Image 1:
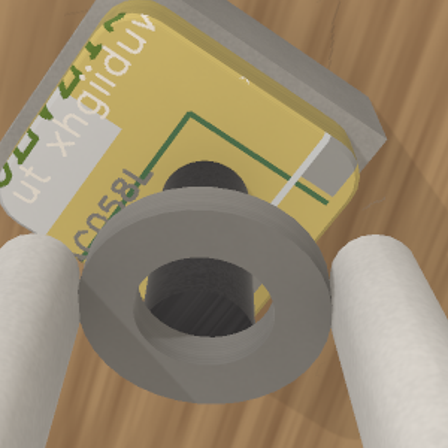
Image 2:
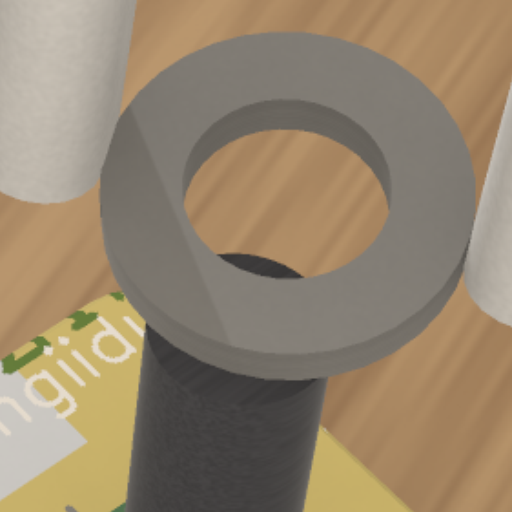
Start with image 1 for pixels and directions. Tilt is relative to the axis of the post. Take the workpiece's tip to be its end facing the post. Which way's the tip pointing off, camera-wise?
Toward the camera.
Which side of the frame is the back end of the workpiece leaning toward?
Left
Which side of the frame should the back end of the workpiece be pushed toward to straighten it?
Right
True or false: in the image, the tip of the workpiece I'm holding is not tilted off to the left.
True
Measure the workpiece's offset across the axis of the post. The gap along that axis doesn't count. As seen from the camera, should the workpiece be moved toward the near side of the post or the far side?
far
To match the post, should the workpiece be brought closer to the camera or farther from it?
Farther
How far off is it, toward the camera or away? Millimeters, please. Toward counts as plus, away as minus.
+11.1 mm
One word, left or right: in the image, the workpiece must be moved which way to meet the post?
left
